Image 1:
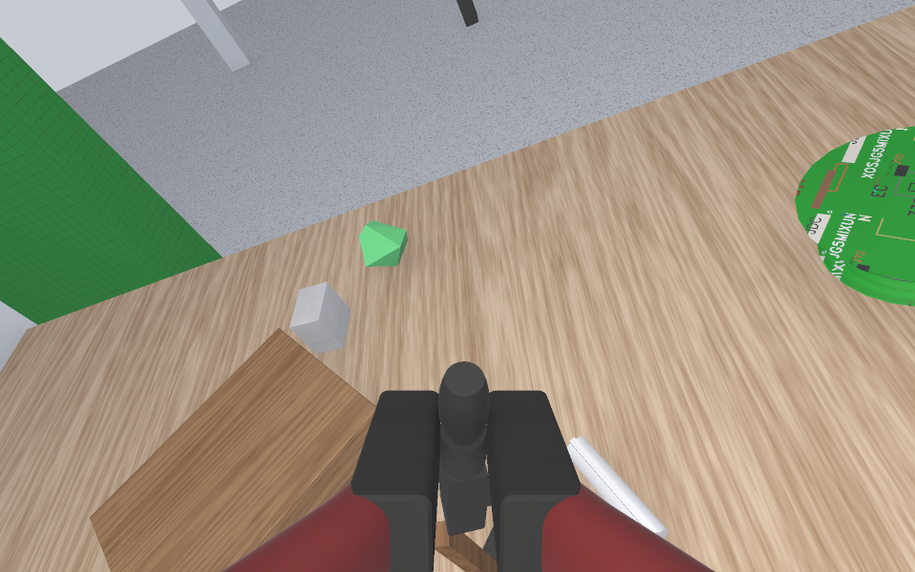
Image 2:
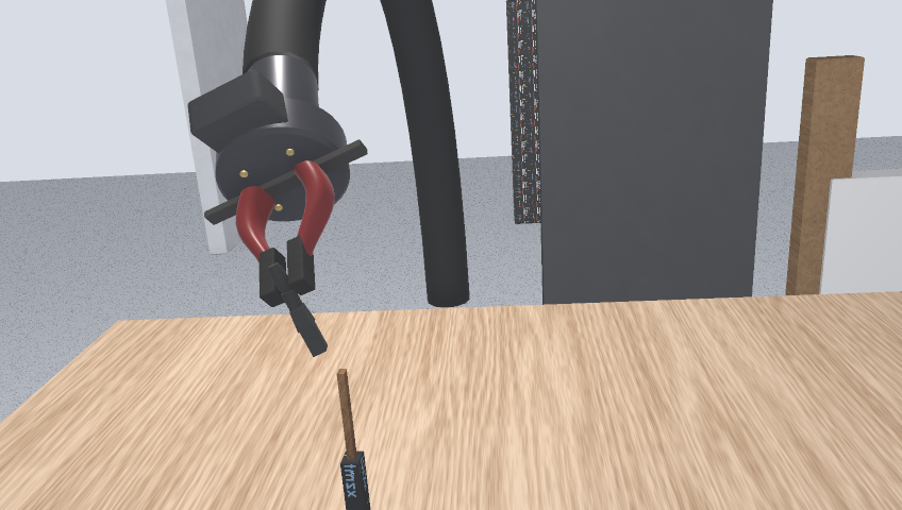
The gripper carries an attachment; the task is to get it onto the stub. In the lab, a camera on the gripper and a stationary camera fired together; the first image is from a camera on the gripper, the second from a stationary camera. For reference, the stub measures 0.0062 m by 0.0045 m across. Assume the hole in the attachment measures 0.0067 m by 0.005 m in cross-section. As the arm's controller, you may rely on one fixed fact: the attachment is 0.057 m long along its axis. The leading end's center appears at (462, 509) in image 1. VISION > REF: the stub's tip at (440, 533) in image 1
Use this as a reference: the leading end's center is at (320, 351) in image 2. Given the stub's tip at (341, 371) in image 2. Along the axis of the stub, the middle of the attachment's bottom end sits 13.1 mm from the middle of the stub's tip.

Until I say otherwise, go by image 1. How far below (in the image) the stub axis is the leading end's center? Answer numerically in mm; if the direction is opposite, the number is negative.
-0.1
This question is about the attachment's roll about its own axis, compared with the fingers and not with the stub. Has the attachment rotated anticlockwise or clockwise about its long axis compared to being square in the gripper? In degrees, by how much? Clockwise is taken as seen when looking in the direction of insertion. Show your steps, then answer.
Across its leading end, its midline runs from (443, 514) to (480, 505)
Square in the fingers, that would run from (443, 509) to (480, 509)
So it's rolled about 13° anticlockwise
Answer: 13 degrees anticlockwise
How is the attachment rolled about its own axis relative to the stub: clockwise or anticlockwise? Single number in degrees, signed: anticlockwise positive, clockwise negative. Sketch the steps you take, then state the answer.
Across its leading end, its midline runs from (443, 514) to (480, 505)
Matched to the stub, that would run from (443, 510) to (480, 509)
So it's rolled about 12° anticlockwise
Answer: 12
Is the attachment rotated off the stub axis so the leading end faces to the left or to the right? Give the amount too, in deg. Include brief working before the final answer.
Leading end at (462, 509)
50 mm back along its center line: (463, 402)
If it were straight, that would be at (354, 409)
The difference has a component of 102.2 px to the right
At about 5.53 px/mm, that's 102.2 / 5.53 = 18.5 mm
Its rear end leans asin(18.5 / 50) = 22° that way, so its leading end points to the left
Answer: 22 degrees left
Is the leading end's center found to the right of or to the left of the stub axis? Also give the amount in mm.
10.9 mm right
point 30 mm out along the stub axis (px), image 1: (386, 490)
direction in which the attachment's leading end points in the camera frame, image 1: [0.00, 0.66, 0.75]
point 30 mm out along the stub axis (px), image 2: (335, 324)
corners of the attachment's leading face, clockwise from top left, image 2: (314, 351), (328, 345), (326, 351), (313, 357)
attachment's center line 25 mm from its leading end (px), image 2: (300, 314)
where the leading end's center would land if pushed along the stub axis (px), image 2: (323, 371)
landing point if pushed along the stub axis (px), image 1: (481, 527)
